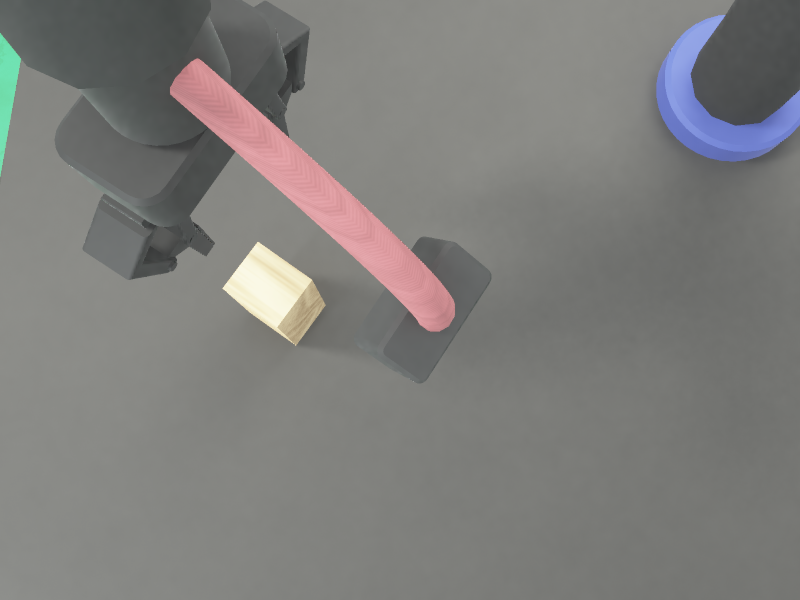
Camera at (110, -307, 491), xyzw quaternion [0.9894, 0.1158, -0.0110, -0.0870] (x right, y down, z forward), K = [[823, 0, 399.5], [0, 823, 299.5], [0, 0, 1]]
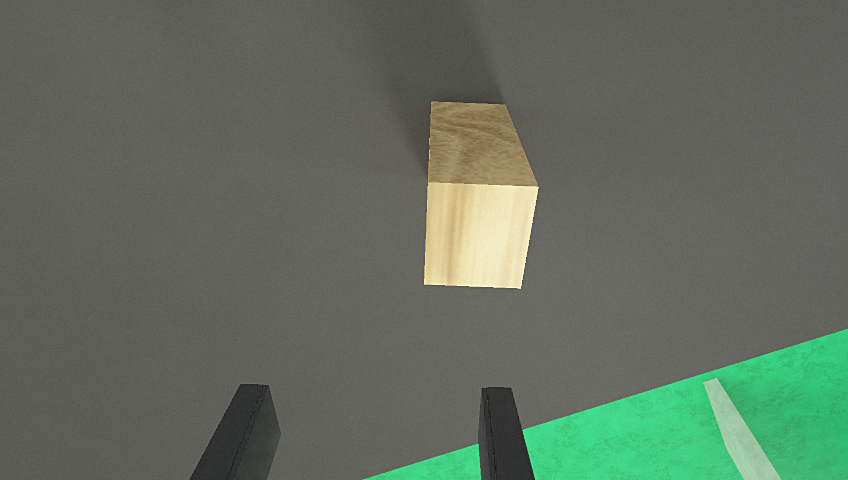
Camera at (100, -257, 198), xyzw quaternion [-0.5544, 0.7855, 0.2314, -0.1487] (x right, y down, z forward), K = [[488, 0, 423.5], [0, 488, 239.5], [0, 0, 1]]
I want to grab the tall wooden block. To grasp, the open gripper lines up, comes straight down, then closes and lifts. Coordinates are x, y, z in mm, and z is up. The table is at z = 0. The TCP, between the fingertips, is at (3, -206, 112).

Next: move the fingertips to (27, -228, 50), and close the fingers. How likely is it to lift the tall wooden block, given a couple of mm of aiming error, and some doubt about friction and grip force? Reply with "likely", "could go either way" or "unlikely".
unlikely

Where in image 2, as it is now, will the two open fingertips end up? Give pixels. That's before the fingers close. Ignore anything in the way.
(348, 204) and (508, 204)

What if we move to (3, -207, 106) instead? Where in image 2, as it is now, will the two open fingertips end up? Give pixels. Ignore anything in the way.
(285, 391) and (482, 393)

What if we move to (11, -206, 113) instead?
(259, 395) and (470, 397)

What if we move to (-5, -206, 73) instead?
(317, 331) and (476, 333)

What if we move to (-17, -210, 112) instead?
(322, 449) and (513, 452)

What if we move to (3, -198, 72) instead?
(288, 318) and (448, 320)

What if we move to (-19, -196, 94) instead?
(297, 414) and (465, 417)

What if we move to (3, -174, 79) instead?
(219, 349) and (380, 351)
